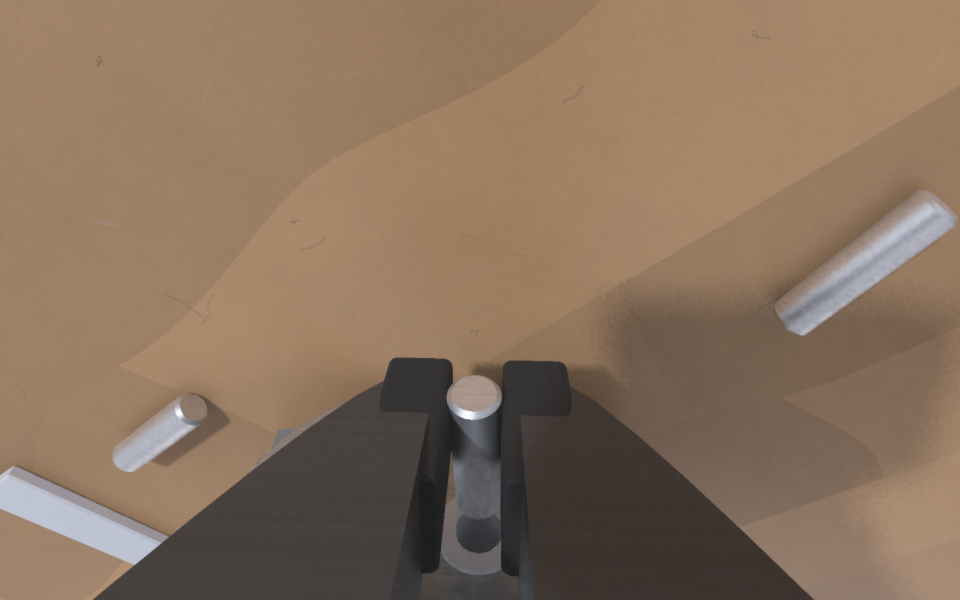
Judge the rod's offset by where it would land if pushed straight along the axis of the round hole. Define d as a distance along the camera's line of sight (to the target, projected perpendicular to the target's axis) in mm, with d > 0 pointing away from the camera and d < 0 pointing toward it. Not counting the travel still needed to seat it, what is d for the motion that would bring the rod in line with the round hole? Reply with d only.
-2.9
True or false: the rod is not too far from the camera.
False
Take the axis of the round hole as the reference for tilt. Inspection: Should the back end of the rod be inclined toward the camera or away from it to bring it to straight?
The back end should be inclined 2° away from the camera.
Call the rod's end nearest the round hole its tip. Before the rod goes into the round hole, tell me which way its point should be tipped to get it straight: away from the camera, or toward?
Toward
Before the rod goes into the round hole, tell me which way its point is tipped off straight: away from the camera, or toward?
Away
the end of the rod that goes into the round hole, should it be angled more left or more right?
left
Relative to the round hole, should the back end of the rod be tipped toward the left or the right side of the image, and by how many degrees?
Toward the right side, 2 degrees
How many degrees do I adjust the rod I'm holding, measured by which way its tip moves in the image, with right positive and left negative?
-2°
